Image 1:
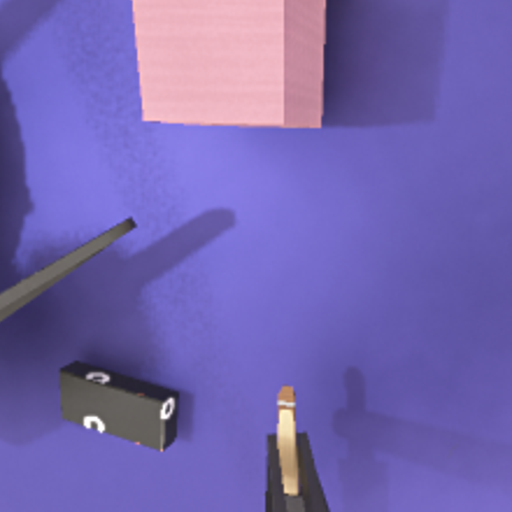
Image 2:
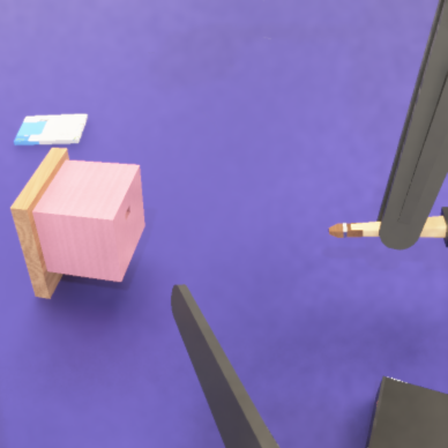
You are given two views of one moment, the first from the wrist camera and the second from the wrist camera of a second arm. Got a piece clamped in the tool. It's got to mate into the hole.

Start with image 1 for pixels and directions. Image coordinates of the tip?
(286, 386)

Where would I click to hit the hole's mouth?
(220, 124)

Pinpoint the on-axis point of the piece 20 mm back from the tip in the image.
(287, 458)

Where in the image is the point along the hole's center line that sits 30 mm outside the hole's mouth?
(226, 276)

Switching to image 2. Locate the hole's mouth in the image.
(127, 213)

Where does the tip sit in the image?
(328, 231)

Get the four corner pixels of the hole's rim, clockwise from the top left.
(129, 204), (130, 211), (125, 221), (125, 214)

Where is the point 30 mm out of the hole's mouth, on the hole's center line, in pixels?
(226, 222)

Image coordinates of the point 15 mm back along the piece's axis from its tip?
(385, 228)

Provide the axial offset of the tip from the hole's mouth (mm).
58.5

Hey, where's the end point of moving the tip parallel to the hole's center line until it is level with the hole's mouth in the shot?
(139, 212)

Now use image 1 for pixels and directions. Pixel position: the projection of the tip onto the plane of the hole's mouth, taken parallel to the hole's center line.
(289, 126)

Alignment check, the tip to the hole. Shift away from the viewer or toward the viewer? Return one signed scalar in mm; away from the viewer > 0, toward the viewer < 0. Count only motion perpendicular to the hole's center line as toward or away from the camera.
-3.6

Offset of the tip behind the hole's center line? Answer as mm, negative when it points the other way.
3.6

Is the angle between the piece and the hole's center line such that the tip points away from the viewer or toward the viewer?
Away

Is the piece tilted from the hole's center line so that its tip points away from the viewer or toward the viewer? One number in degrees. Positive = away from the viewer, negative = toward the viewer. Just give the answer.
9

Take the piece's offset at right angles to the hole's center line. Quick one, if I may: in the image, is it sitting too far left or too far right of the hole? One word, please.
right

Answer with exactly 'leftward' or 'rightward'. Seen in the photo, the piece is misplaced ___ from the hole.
rightward

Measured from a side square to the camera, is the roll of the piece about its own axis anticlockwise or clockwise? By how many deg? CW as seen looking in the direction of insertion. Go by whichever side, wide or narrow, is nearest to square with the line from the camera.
Unclear from this view: somewhere between 37° clockwise and 28° anticlockwise. A closer look or another angle would help.

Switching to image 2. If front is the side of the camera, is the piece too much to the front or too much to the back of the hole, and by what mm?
Too much to the back, 14.3 mm.

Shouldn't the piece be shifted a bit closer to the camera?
Yes
